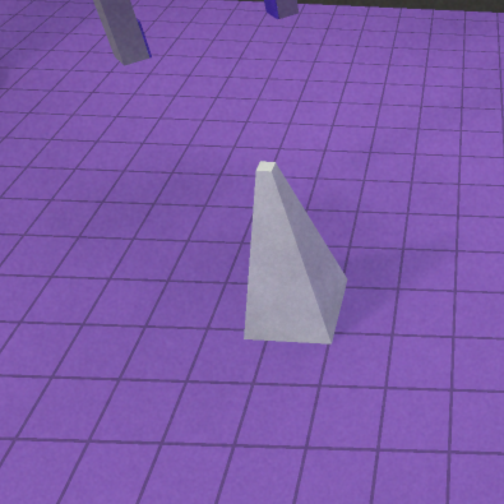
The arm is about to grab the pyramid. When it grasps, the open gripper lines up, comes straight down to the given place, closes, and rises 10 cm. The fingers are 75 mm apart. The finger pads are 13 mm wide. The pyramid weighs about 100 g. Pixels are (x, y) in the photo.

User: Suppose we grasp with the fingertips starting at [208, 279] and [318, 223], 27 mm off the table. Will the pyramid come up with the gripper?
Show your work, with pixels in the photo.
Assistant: Way in: clear.
The fingers overlap it by 15 mm from their tips.
They meet a corner or a slope.
That's too steep for friction to hold.
Answer: No
